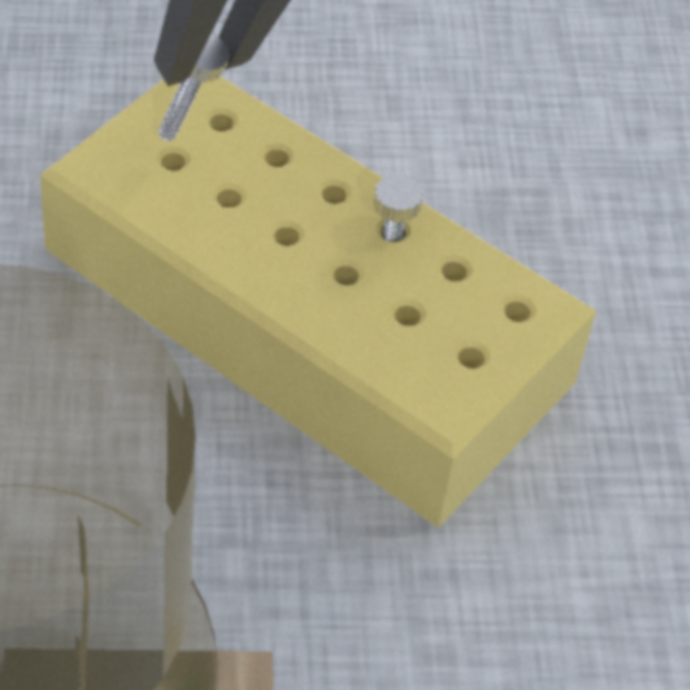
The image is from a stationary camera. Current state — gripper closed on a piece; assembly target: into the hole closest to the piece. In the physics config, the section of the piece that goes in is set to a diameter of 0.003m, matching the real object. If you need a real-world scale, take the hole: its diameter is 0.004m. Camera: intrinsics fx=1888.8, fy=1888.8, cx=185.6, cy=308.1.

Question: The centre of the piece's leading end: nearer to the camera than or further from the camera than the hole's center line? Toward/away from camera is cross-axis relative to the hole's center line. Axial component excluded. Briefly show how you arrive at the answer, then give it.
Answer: Leading end at (167, 133), hole at (173, 158)
Gap along the axis ≈ 4.0 mm
Pushed straight in, it lands at (166, 151)
Its miss has a component of 7.2 px further from the camera
Scale that way ≈ 4.63 px/mm
Offset = 7.2 / 4.63 = 1.6 mm
=> further

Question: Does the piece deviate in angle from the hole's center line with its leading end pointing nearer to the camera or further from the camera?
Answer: further

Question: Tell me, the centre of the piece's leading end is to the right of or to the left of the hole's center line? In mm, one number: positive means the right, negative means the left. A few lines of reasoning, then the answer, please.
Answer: Leading end at (167, 133), hole at (173, 158)
Gap along the axis ≈ 4.0 mm
Pushed straight in, it lands at (166, 151)
Its miss has a component of 6.7 px to the left
Scale that way ≈ 6.36 px/mm
Offset = 6.7 / 6.36 = 1.1 mm
=> -1.1

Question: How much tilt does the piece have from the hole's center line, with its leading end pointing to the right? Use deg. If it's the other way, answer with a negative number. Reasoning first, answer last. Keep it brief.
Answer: Leading end at (167, 133)
20 mm back along its center line: (203, 56)
If it were straight, that would be at (167, 39)
The difference has a component of 36.2 px to the right
At about 6.78 px/mm, that's 36.2 / 6.78 = 5.3 mm
Its rear end leans asin(5.3 / 20) = 15° that way, so its leading end points to the left
=> -15

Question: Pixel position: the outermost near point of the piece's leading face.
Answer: (166, 141)

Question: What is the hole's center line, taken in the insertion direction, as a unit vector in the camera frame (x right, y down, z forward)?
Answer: [-0.01, 0.63, 0.78]

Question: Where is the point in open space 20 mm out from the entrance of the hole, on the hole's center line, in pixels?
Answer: (174, 66)

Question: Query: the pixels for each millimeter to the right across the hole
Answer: 6.4
